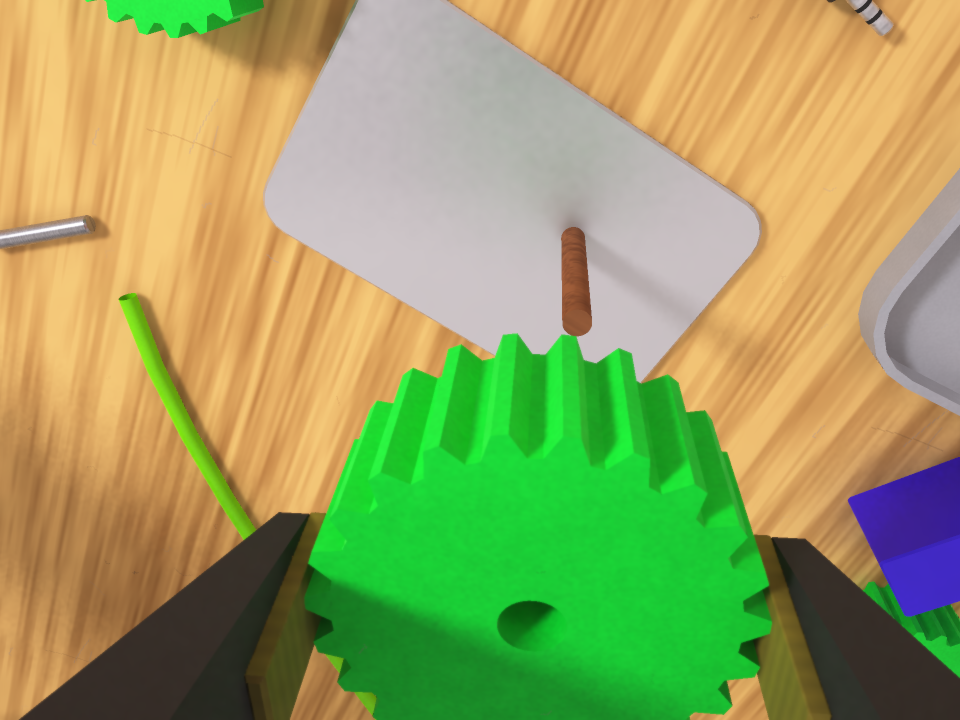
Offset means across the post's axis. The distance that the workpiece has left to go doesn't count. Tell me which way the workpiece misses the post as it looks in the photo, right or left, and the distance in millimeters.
Left, 7 millimeters
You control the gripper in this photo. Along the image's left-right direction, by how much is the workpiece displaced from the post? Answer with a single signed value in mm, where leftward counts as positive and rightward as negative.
+7 mm
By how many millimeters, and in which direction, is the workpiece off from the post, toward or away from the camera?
5 mm toward the camera
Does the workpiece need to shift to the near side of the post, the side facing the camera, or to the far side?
far
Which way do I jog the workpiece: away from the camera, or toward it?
away
